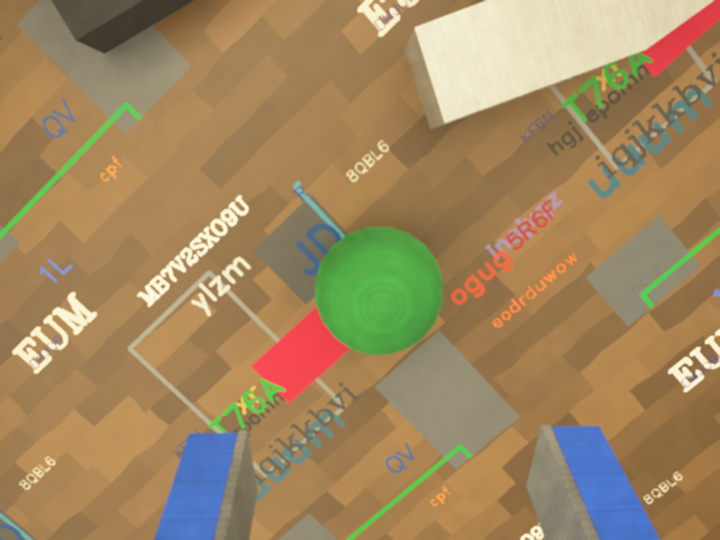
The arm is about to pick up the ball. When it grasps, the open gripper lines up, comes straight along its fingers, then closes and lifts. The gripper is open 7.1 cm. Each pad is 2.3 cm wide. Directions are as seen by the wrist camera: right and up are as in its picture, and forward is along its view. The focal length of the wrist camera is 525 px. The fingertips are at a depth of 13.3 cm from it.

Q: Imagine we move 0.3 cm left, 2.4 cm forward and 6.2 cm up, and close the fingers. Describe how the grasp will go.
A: It slips out as the fingers close.

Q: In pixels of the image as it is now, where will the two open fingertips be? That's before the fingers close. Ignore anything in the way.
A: [259, 225] and [496, 222]

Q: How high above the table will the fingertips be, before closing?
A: 3.5 cm

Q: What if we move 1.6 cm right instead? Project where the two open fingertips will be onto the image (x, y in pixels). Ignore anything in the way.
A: [316, 460] and [595, 455]

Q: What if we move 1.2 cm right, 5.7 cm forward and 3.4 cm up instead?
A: [318, 308] and [513, 305]

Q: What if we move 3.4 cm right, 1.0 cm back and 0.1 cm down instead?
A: [392, 482] and [693, 476]

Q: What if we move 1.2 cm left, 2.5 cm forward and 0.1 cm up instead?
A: [229, 426] and [466, 422]
